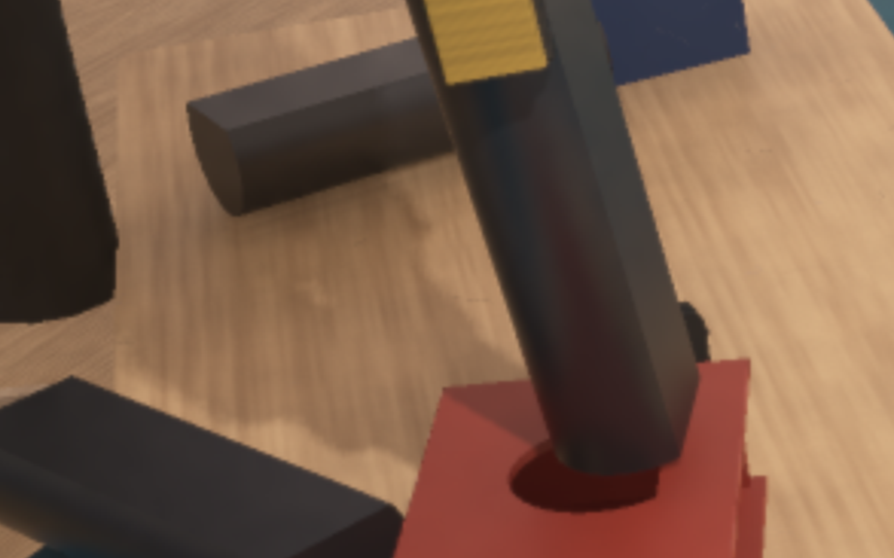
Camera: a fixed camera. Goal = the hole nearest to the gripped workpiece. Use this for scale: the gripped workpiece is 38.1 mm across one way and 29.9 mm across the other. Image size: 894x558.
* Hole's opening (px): (604, 466)
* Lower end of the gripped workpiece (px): (641, 423)
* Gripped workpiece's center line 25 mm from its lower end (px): (609, 322)
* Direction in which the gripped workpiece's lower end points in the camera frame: [0.19, 0.81, 0.56]
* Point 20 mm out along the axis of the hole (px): (589, 379)
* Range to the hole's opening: 60.9 cm
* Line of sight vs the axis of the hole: 63°
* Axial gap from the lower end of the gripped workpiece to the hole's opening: 2.7 mm
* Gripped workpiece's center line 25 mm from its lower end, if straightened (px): (623, 316)
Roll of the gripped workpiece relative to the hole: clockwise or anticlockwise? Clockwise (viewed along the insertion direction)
Clockwise
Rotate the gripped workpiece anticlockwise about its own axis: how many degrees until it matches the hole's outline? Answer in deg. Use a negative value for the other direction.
+6
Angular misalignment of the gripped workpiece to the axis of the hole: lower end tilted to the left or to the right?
Right
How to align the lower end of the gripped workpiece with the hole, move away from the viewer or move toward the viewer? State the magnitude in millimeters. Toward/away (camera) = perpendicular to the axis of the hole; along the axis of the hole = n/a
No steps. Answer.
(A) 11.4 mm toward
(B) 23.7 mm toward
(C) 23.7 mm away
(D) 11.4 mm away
A
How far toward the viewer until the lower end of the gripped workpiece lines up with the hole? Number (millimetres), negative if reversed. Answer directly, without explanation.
+11.4
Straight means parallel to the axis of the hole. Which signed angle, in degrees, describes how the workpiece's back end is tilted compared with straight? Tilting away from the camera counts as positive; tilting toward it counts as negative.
-4°
